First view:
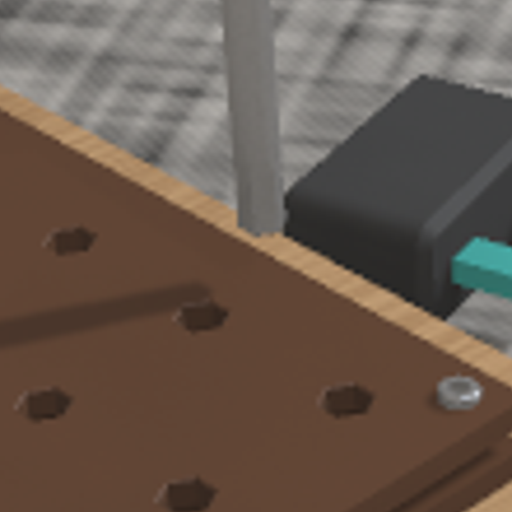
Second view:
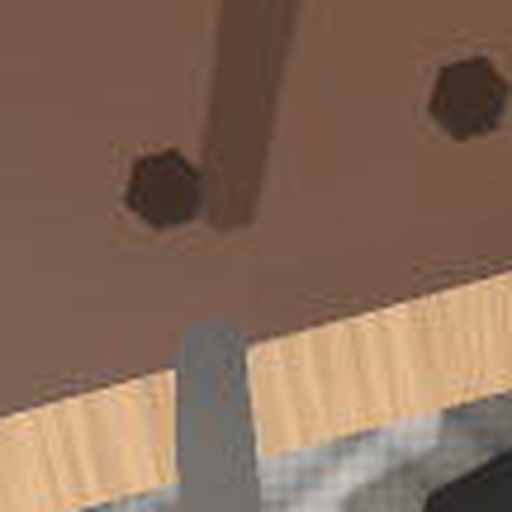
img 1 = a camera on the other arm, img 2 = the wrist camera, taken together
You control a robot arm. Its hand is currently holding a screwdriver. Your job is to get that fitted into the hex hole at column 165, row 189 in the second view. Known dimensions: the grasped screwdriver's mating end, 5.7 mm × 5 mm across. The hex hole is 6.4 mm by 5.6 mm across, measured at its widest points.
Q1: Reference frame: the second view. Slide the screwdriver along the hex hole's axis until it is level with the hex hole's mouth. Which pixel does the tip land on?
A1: [208, 312]
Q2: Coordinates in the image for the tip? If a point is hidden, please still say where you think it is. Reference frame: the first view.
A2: [262, 226]
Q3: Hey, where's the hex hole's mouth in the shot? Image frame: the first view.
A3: [201, 316]
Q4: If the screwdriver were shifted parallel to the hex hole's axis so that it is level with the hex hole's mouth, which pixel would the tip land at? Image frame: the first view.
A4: [265, 278]
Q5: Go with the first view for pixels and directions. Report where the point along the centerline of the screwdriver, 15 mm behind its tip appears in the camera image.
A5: [254, 116]
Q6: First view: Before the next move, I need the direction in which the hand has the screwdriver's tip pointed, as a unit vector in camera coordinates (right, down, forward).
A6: [0.06, 0.84, 0.54]
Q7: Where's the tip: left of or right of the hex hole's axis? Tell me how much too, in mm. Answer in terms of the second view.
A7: 3.3 mm right
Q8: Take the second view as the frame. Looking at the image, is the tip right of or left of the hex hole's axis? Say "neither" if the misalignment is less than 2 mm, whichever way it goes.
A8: right
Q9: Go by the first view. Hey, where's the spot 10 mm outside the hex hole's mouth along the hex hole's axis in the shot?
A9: [195, 245]
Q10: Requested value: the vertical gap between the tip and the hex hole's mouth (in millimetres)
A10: 7.5
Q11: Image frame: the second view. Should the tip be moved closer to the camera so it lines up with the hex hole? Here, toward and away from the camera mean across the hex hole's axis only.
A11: yes
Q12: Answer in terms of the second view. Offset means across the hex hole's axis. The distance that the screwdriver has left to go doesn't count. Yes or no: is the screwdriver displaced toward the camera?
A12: No
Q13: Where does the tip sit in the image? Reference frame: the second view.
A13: [209, 348]
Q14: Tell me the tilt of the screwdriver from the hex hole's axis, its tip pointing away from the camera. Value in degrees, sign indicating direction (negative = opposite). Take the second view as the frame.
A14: 0
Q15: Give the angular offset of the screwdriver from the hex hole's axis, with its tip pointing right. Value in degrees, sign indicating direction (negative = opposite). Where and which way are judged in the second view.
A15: -1
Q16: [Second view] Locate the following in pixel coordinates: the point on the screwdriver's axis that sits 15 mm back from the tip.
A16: [214, 428]
